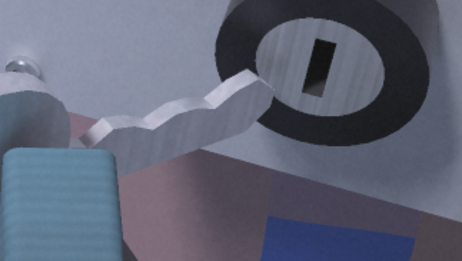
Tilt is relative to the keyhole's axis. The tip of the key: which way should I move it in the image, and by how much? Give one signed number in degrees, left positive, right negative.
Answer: 40°
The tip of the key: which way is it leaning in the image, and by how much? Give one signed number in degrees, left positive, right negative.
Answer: -40°
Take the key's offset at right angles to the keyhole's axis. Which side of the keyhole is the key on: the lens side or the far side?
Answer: the far side
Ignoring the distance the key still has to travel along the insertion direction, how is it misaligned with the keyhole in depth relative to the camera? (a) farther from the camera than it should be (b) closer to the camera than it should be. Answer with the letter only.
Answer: a
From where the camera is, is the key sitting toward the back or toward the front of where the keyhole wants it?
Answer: back
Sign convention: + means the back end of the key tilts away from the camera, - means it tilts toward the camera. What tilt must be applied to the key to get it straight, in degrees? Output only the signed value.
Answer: +5
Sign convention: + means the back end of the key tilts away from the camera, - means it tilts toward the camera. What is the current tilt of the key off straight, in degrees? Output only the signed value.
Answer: -5
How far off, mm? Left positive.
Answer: 4.6 mm
